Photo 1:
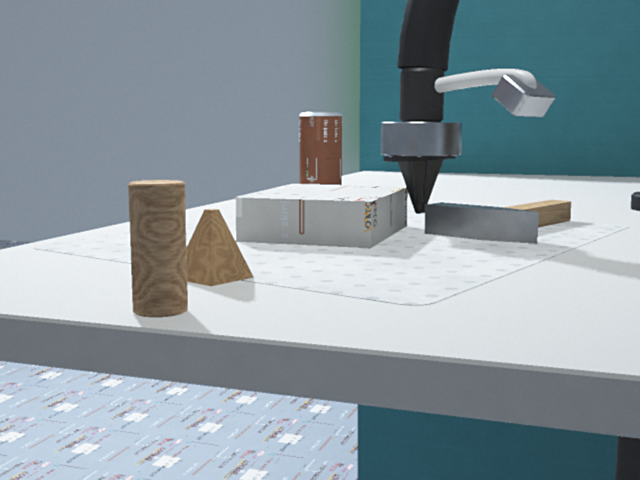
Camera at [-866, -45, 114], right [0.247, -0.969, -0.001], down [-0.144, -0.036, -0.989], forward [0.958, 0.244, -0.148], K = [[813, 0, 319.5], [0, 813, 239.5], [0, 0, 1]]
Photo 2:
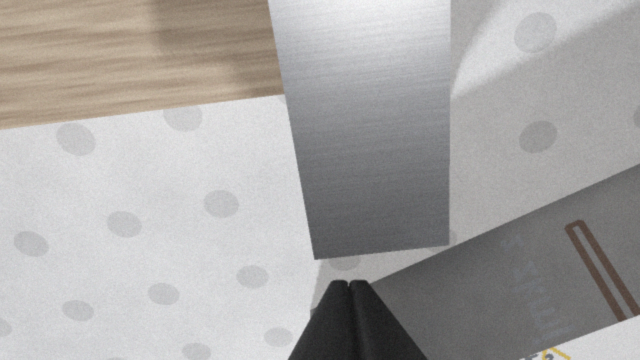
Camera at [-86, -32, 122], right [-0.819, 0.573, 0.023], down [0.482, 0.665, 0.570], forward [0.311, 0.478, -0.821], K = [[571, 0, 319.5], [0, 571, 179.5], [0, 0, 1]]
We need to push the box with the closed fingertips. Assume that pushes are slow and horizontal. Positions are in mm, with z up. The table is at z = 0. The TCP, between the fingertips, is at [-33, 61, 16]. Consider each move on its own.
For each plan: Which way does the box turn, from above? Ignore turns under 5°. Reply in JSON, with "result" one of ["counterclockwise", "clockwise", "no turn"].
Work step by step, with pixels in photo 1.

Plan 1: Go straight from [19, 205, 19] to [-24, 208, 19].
Center of mass: [327, 212]
Path: [298, 202] to [285, 206]
Looking along the push, its line passes 65 mm right of the center of mass.
Pushing on the right turns it counterclockwise.
Answer: {"result": "counterclockwise"}

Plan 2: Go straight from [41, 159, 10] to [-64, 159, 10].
Center of mass: [327, 212]
Path: [342, 209] to [320, 220]
Looking along the push, its line passes 12 mm right of the center of mass.
Pushing on the right turns it counterclockwise.
Answer: {"result": "counterclockwise"}

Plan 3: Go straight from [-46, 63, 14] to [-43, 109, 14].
Center of mass: [327, 212]
Path: [416, 217] to [371, 216]
Looking along the push, its line passes 43 mm right of the center of mass.
Pushing on the right turns it counterclockwise.
Answer: {"result": "counterclockwise"}

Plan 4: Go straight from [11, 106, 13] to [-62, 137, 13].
Center of mass: [327, 212]
Path: [383, 211] to [341, 218]
The line of the push goes through the center of mass.
That leaves almost no lever to turn it.
Answer: {"result": "no turn"}

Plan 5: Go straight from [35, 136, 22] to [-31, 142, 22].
Center of mass: [327, 212]
Path: [361, 200] to [343, 206]
The line of the push goes through the center of mass.
That leaves almost no lever to turn it.
Answer: {"result": "no turn"}
